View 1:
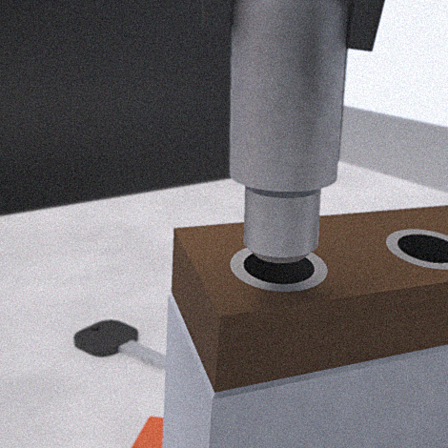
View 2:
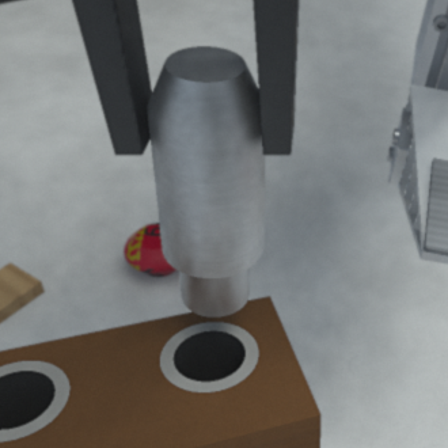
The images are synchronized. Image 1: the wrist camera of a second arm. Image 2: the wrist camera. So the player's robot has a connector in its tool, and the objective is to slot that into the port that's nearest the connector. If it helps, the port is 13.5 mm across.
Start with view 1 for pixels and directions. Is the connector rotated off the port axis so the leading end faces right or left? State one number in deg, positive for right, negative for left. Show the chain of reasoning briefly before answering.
Leading end at (280,252)
30 mm back along its center line: (287,79)
If it were straight, that would be at (298,82)
The difference has a component of 11.3 px left
At about 6.32 px/mm, that's 11.3 / 6.32 = 1.8 mm
Its rear end leans asin(1.8 / 30) = 3° that way, so its leading end points right
Final answer: 3

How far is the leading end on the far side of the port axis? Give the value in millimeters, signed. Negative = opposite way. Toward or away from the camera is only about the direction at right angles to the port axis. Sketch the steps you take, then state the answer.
View 1: leading end at (280,252), port at (279,266)
View 2: leading end at (216,299), port at (209,355)
Let g be the gap along the axis, d the offset away from view 1's camera, and s the offset to the right in view 1
s ≈ 0.0 mm
In view 1 it looks 2.4 mm out along the axis: 0.88 g + 0.48 d = 2.4
In view 2 it looks 10.3 mm out along the axis: 0.71 g - 0.67 d + 0.21 s = 10.3
Solving: g = 7.0 mm, d = -7.9 mm
Final answer: -7.9

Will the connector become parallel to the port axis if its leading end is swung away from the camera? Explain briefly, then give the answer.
Leading end at (280,252)
30 mm back along its center line: (287,79)
If it were straight, that would be at (298,82)
The difference has a component of 2.4 px away from the camera
At about 1.27 px/mm, that's 2.4 / 1.27 = 1.9 mm
Its rear end leans asin(1.9 / 30) = 4° that way, so its leading end points towards the camera
Final answer: yes
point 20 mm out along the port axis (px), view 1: (289,167)
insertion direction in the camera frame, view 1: [-0.12, 0.93, 0.34]
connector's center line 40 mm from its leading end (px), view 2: (207,114)
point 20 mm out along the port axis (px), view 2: (200,272)
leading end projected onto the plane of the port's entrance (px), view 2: (218,326)
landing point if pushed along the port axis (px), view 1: (277,287)
